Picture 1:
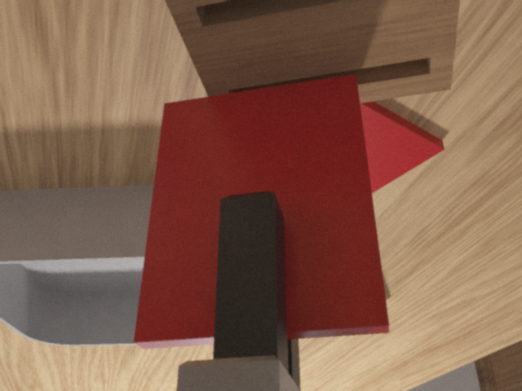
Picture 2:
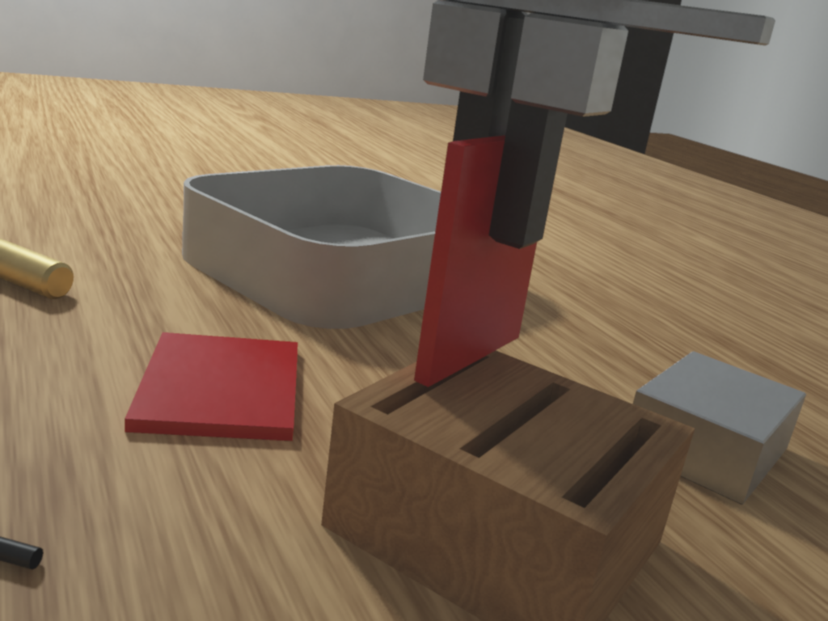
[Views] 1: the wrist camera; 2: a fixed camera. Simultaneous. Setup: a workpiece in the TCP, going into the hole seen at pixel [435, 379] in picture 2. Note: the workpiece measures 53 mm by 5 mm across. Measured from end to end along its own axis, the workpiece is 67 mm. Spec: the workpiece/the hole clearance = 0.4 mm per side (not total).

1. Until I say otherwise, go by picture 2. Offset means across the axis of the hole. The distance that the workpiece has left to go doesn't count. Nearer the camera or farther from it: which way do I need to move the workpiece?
Nearer the camera.
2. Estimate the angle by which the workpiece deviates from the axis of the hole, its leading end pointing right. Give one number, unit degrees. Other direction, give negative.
0
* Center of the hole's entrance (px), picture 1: [327, 82]
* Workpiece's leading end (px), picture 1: [259, 94]
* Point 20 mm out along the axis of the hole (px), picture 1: [332, 140]
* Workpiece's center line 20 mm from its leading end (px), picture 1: [258, 153]
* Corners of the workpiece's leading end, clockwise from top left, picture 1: [164, 102], [356, 73], [357, 86], [170, 114]
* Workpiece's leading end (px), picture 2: [470, 358]
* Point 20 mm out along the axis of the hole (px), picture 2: [445, 316]
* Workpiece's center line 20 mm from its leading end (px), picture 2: [480, 297]
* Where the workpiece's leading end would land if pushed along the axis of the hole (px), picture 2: [469, 361]
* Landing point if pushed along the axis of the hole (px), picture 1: [259, 91]
